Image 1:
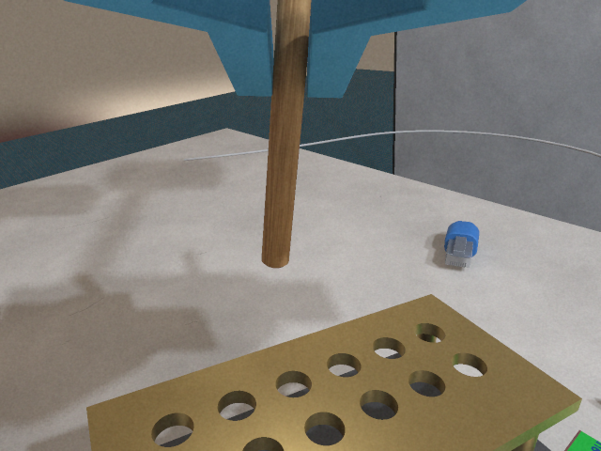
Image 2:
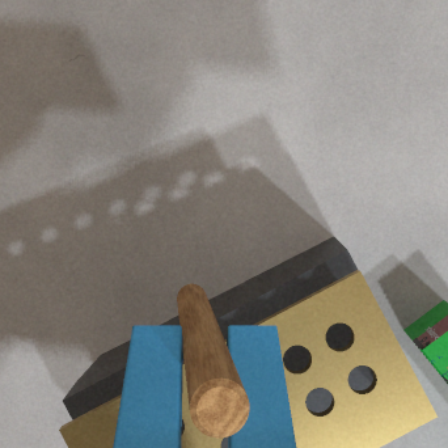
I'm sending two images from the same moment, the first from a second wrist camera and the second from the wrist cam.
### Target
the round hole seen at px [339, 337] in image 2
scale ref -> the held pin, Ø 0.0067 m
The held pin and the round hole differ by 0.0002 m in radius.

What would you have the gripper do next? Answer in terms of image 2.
Tilt the held pin's back end 4° left, pivoting on its tip. Shift the held pin 36.0 mm right and 11.3 mm toward the bottom of the picture. Then guide it straight in.
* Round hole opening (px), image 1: (429, 332)
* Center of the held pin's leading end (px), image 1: (275, 262)
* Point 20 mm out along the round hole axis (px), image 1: (442, 255)
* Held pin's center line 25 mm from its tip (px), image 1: (282, 163)
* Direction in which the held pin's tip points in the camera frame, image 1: [-0.09, 0.91, 0.41]
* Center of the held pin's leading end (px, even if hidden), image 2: (191, 298)
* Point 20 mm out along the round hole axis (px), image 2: (360, 357)
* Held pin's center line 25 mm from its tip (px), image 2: (197, 321)
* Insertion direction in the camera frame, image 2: [0.01, 0.00, 1.00]
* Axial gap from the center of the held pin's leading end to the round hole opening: 11.4 mm
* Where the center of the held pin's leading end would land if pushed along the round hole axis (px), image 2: (192, 290)
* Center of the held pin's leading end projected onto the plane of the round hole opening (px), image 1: (275, 302)

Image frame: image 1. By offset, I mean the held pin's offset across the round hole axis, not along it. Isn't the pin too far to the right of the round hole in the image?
No

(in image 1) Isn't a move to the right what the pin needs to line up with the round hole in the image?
Yes

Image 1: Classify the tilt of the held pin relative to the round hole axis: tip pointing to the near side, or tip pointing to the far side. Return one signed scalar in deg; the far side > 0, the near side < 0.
0
